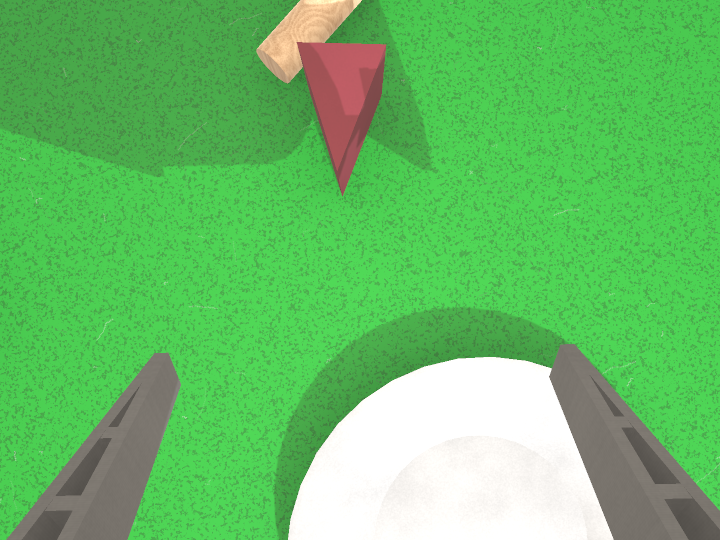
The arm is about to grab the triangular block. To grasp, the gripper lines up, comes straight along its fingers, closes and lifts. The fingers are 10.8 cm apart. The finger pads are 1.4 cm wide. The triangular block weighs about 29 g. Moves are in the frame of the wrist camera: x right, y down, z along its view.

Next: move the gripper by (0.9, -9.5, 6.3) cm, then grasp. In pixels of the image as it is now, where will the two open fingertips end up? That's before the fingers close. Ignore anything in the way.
(257, 113) and (510, 107)

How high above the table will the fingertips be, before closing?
1.2 cm

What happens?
It's held firmly, and lifts cleanly.

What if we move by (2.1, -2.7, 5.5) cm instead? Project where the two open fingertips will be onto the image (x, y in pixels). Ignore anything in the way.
(283, 272) and (548, 266)

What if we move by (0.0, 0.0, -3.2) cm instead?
(112, 402) and (620, 392)
